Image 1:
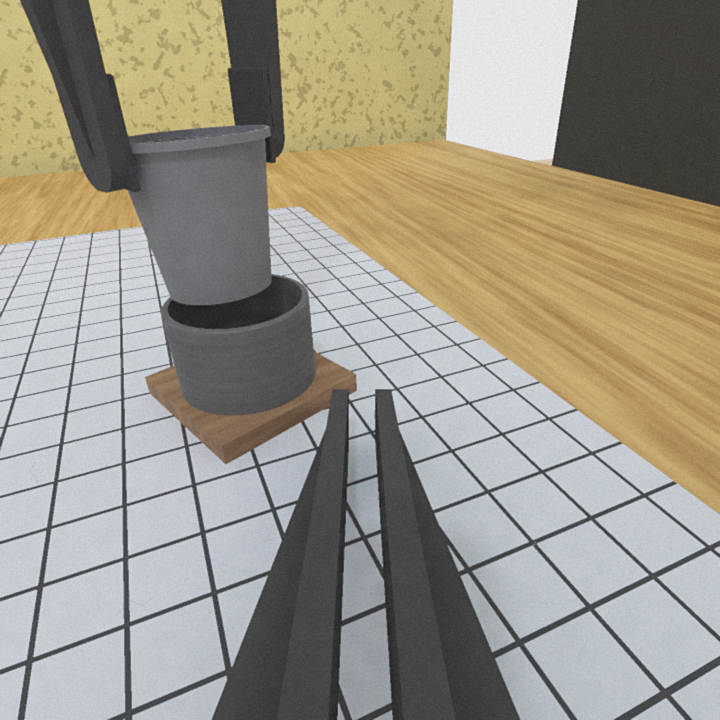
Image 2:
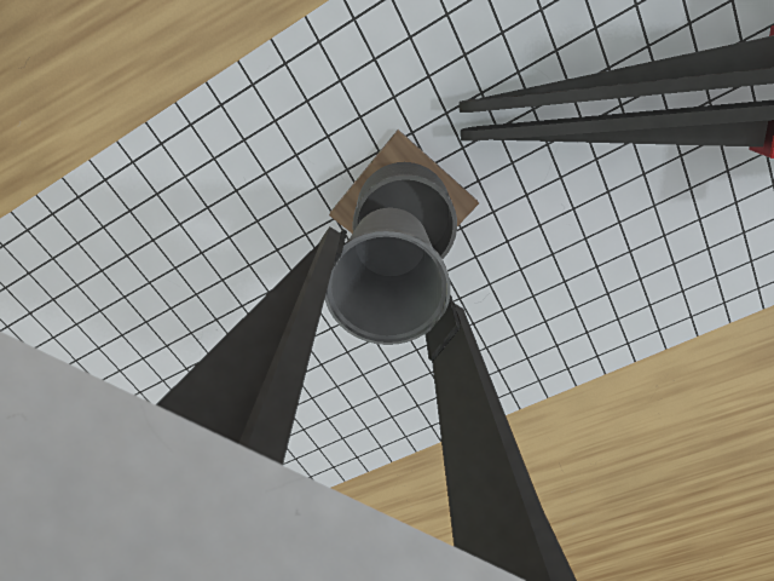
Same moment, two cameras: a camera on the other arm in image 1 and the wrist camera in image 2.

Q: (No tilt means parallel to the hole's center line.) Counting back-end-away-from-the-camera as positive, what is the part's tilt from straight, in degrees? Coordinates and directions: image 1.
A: 2 degrees
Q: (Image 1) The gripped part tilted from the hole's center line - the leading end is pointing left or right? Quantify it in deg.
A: Right, 1°
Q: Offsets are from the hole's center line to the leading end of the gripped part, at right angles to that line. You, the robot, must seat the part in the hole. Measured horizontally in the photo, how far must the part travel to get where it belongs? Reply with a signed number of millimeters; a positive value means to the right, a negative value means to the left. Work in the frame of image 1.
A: +3 mm
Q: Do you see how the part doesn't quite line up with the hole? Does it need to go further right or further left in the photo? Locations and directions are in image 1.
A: It needs to go further right.
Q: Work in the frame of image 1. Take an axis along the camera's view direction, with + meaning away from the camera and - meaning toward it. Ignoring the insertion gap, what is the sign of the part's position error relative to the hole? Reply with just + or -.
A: +
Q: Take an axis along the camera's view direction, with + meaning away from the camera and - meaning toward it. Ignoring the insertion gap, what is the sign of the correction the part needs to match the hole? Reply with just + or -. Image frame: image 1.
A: -
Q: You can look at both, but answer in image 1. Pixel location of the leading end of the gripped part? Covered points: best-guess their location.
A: [221, 285]
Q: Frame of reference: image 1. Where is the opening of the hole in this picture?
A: [236, 298]
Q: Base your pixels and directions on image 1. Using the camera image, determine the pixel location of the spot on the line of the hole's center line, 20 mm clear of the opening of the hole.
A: [224, 229]
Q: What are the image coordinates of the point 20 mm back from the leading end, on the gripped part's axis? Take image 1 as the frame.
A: [206, 217]
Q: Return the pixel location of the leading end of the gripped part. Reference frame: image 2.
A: [390, 243]
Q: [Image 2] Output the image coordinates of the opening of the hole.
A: [404, 227]
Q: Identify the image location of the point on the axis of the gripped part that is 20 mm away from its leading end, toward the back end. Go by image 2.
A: [388, 264]
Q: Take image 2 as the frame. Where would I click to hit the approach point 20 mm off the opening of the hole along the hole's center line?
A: [406, 244]
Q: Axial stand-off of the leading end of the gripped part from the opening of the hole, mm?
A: 2 mm
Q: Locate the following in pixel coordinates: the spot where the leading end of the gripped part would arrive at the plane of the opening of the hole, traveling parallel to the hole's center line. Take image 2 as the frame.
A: [390, 242]
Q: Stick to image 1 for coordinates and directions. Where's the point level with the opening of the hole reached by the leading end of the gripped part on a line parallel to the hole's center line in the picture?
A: [222, 290]
